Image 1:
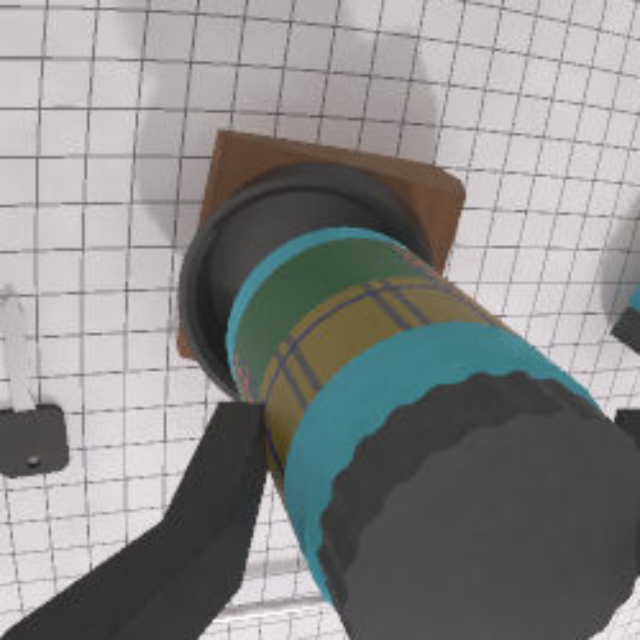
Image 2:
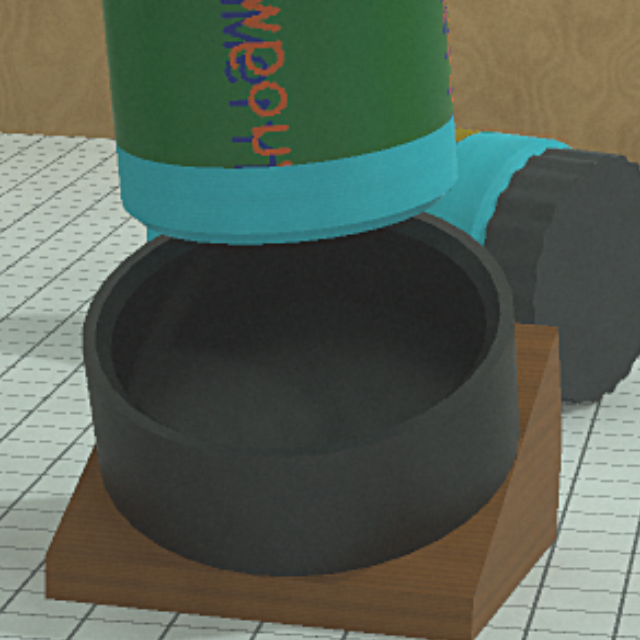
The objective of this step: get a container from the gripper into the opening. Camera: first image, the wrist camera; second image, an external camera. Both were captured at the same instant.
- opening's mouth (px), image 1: [305, 307]
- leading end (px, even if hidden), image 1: [334, 332]
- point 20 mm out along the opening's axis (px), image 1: [294, 339]
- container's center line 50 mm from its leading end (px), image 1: [415, 440]
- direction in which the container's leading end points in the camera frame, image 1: [-0.34, -0.40, 0.85]
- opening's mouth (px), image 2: [296, 320]
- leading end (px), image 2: [290, 200]
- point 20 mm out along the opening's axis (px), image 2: [285, 204]
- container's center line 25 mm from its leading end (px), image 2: [276, 25]
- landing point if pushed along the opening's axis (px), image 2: [298, 285]
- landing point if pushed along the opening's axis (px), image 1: [340, 309]
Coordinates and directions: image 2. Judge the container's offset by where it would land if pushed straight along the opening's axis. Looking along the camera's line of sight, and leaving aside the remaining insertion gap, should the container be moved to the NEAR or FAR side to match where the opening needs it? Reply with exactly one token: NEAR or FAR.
NEAR
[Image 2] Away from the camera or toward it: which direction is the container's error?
Away from the camera.
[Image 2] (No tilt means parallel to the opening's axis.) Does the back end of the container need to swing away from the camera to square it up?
No
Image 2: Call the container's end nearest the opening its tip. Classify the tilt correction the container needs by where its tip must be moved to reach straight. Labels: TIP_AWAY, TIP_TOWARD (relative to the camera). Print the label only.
TIP_AWAY
